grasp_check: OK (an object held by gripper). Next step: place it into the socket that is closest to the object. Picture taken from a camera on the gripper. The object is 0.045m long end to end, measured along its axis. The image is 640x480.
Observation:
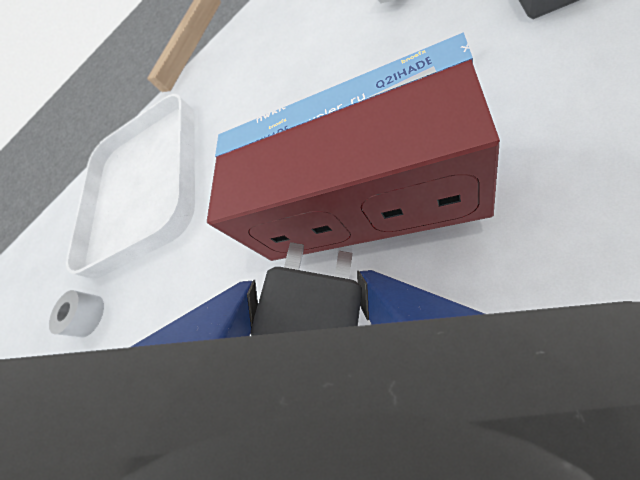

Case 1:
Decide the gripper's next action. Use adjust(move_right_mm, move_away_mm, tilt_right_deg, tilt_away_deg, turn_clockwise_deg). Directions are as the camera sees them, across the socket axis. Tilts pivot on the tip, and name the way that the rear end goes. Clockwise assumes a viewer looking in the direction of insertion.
adjust(-9.6, 1.9, 12, 2, -25)
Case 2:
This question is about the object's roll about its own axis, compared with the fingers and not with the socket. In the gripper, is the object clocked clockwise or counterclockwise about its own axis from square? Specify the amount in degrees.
0°
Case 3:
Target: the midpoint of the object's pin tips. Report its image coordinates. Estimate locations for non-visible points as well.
[321, 248]
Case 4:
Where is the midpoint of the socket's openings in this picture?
[300, 234]
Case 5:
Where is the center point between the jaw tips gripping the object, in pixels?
[307, 291]
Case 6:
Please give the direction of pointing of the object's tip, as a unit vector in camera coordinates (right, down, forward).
[0.19, -0.87, 0.45]
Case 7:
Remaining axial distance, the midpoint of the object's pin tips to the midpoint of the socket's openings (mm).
8.1 mm
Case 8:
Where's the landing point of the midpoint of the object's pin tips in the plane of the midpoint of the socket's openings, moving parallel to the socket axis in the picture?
[320, 232]
